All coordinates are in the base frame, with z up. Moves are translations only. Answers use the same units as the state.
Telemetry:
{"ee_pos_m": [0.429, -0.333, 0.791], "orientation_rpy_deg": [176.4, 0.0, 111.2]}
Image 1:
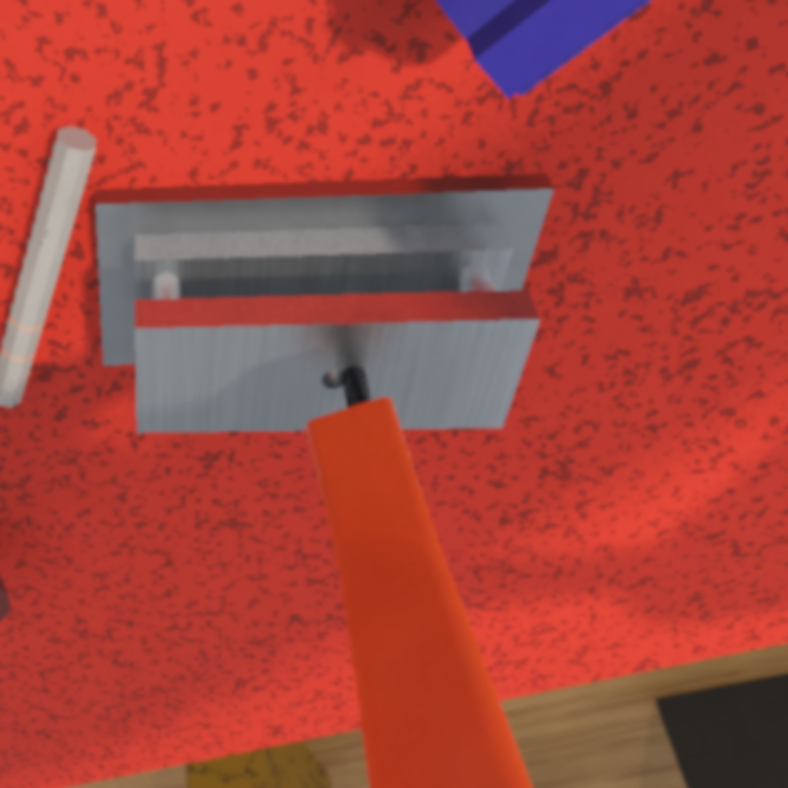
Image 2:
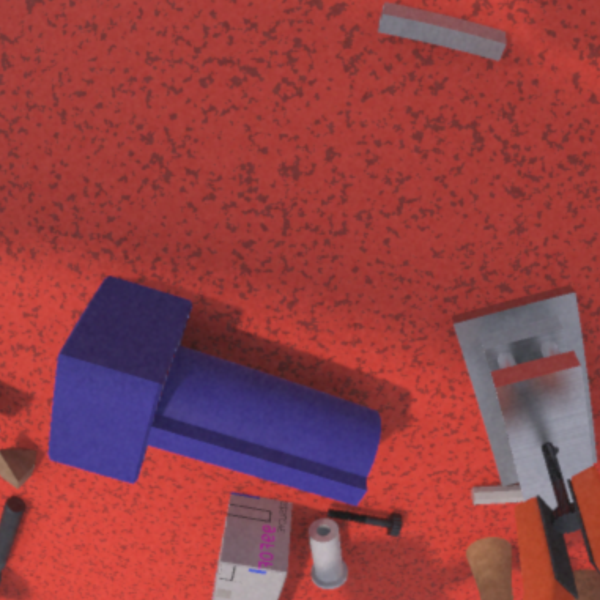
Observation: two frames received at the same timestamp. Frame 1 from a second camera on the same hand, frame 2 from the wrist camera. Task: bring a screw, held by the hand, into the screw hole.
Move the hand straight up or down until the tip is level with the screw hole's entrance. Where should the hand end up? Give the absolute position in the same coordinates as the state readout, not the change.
[0.429, -0.333, 0.791]
